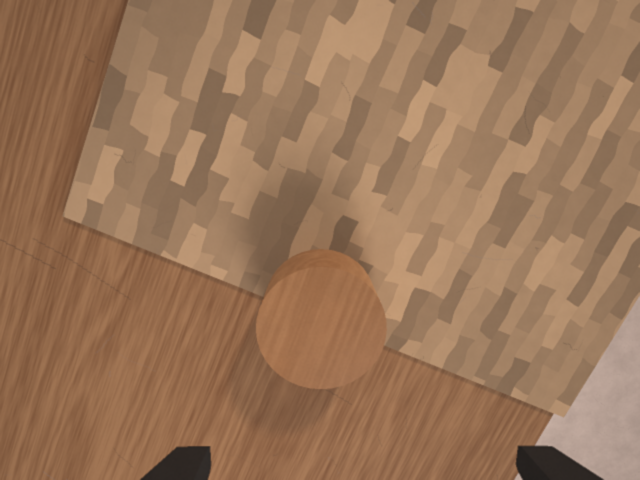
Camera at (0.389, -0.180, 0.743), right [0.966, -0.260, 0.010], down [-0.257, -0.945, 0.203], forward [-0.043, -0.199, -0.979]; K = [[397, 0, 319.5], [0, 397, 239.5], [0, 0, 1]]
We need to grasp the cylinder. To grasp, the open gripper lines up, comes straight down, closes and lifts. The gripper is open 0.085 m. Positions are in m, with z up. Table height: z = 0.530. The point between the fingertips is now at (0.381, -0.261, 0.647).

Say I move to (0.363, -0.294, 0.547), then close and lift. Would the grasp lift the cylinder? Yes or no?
No

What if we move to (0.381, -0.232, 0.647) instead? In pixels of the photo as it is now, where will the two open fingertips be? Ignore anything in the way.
(175, 362) and (498, 362)

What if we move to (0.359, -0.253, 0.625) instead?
(157, 400) and (415, 400)

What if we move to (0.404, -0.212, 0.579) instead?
(269, 223) and (472, 224)

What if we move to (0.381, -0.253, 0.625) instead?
(220, 383) and (478, 383)

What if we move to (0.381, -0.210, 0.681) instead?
(60, 348) and (567, 348)
